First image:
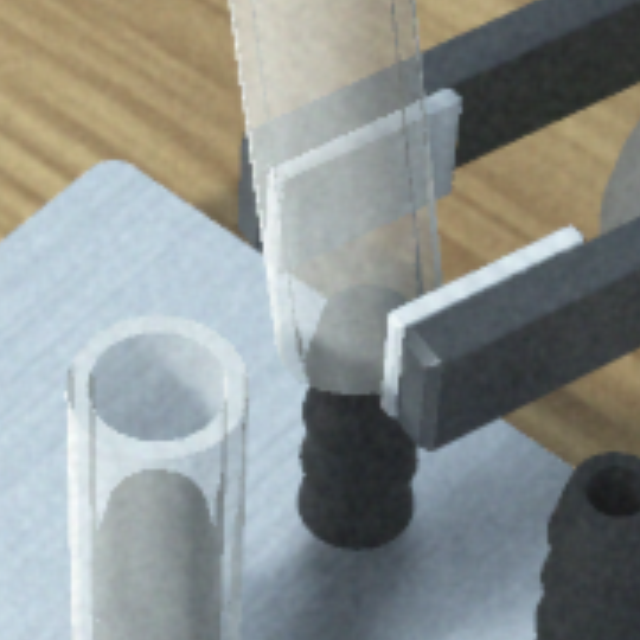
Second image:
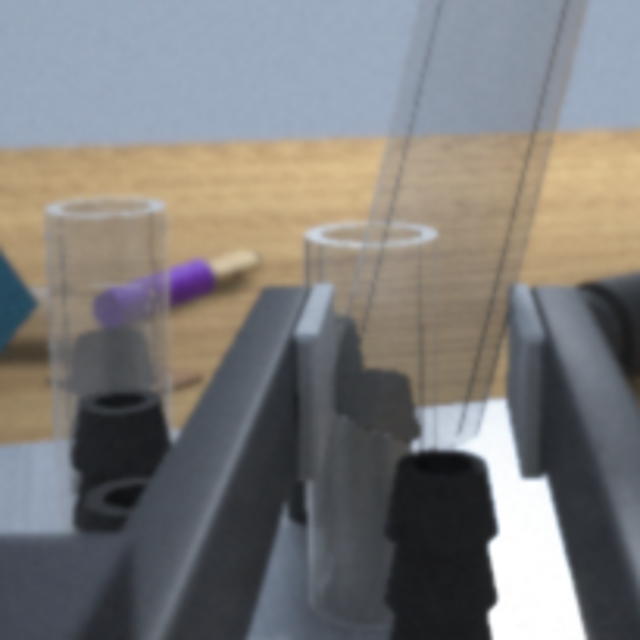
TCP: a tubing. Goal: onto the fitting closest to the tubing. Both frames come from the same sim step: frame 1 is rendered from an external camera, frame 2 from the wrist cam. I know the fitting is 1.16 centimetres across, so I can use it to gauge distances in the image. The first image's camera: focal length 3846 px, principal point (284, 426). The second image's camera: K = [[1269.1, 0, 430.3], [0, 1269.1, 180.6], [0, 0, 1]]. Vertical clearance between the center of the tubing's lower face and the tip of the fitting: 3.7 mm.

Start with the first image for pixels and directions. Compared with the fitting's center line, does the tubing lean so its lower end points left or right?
Right
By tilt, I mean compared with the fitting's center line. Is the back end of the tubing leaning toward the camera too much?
No
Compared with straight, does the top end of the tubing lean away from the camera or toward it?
away
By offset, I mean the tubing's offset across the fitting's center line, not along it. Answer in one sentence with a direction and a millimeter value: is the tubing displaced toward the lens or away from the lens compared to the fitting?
It is displaced 5.3 mm toward the lens.
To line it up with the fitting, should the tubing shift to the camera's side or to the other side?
the other side
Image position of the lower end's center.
(362, 340)
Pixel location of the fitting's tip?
(369, 321)
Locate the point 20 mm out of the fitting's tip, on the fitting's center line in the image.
(379, 178)
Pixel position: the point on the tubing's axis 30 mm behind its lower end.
(331, 75)
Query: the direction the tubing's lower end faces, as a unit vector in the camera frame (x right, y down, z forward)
[0.10, 0.75, 0.66]
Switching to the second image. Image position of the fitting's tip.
(442, 463)
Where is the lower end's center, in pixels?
(402, 416)
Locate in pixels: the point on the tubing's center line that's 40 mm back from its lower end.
(497, 24)
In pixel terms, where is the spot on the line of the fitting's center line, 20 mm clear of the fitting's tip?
(442, 263)
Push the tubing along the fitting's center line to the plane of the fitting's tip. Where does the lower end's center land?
(403, 451)
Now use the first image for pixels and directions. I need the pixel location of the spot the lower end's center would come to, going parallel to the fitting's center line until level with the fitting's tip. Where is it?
(360, 365)
